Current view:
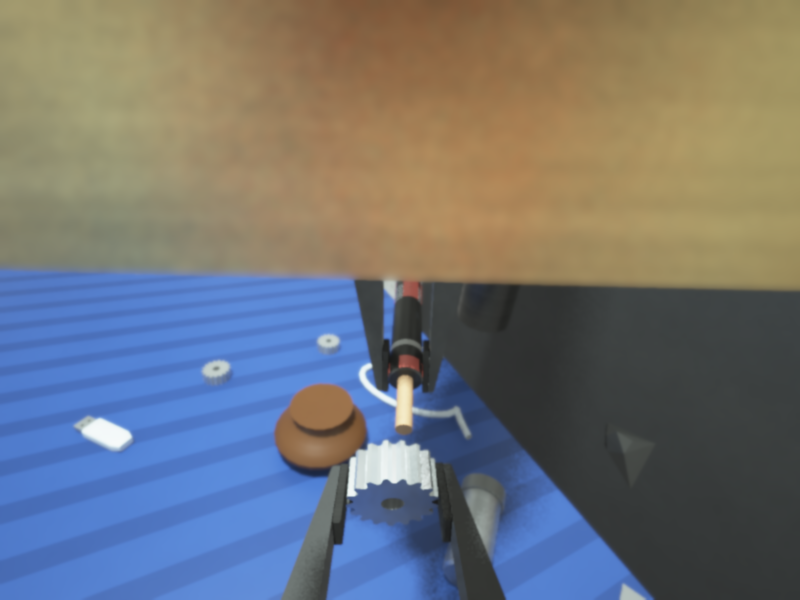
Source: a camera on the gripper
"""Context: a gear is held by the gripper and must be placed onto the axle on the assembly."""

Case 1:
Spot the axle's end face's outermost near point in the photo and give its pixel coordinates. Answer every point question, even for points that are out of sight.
(404, 424)
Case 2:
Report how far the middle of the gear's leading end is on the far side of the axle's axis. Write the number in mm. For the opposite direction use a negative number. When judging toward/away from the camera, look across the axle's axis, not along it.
2
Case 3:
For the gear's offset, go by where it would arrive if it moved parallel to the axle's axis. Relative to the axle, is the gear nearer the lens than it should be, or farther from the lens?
Farther
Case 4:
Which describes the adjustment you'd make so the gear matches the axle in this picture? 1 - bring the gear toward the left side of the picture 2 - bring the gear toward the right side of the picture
2
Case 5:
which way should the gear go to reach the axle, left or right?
right
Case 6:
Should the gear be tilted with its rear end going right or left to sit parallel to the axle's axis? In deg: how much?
4 degrees left
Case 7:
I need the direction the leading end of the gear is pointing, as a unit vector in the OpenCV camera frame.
[-0.03, -0.58, 0.82]
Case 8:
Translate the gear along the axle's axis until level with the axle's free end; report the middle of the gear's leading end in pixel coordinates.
(394, 433)
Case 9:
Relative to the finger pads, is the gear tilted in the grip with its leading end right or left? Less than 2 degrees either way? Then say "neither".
neither
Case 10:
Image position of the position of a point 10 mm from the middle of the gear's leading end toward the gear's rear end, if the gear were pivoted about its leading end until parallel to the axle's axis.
(390, 500)
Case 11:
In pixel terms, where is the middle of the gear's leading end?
(392, 465)
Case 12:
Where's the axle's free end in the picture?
(403, 429)
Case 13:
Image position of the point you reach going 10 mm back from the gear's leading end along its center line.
(392, 499)
